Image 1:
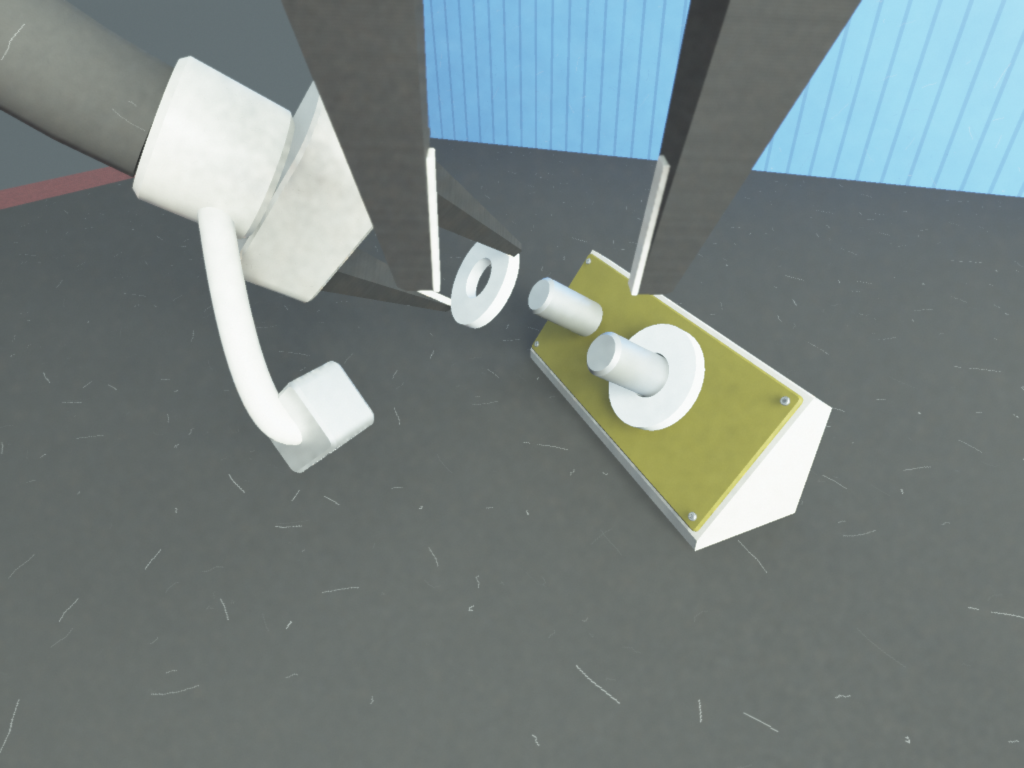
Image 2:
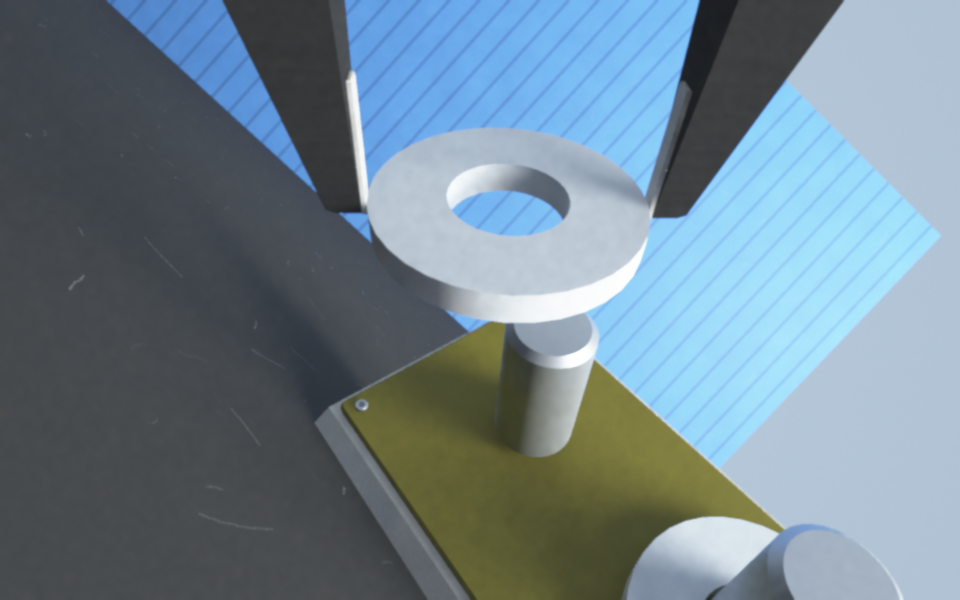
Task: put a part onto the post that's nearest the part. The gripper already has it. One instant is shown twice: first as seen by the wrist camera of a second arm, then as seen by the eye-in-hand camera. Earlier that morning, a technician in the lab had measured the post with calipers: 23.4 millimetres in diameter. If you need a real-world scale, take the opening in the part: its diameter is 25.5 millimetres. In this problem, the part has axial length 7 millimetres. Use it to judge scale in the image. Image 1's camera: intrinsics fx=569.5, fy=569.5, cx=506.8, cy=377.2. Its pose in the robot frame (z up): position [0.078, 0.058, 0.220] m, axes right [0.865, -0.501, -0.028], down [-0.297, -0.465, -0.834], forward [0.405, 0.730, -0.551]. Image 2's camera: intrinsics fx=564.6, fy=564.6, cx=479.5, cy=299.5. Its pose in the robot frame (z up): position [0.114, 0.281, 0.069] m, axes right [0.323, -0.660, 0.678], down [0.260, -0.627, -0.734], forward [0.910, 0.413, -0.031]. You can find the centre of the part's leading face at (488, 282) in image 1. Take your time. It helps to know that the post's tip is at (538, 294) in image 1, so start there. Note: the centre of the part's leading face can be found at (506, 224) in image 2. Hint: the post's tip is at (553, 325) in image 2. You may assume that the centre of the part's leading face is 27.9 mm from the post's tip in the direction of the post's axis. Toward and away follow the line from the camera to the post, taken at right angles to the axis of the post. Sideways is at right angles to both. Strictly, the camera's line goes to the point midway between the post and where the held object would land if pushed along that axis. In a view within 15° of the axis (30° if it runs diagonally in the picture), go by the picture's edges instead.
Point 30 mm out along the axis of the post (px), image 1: (499, 275)
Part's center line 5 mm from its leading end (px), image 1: (481, 279)
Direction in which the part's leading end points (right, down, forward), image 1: [0.78, 0.29, 0.56]
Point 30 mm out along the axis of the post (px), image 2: (573, 229)
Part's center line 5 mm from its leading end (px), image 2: (508, 205)
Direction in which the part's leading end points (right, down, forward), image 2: [-0.05, 0.70, 0.71]
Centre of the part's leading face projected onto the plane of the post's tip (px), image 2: (497, 313)
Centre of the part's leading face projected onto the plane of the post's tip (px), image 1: (523, 299)
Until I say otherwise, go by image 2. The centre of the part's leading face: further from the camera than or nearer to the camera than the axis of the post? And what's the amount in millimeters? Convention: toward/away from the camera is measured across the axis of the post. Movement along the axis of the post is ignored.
1.2 mm further
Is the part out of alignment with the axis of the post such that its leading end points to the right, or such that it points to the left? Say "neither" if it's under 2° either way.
neither
